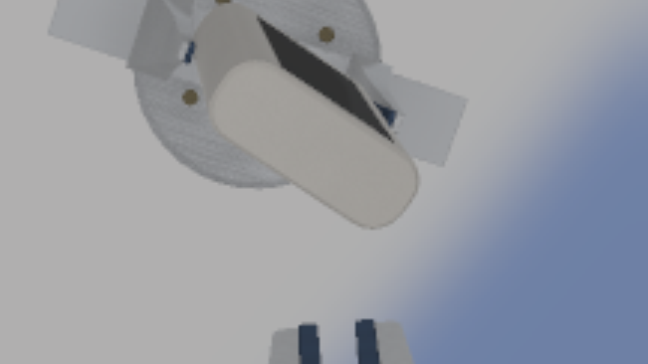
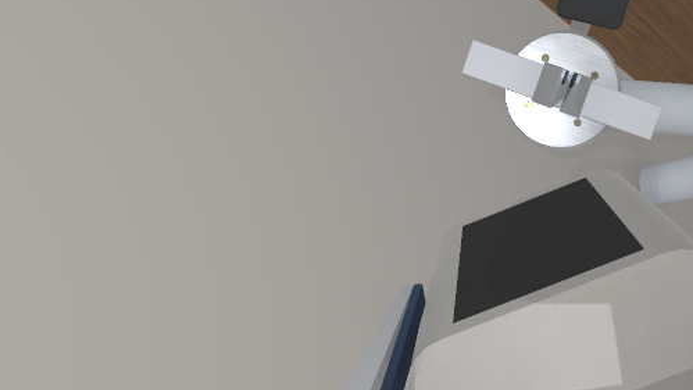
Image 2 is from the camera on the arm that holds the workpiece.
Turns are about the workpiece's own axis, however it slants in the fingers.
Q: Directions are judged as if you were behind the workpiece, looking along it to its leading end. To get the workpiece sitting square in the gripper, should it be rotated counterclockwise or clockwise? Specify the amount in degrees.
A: 16.1° clockwise
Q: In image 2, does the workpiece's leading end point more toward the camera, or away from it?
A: Away
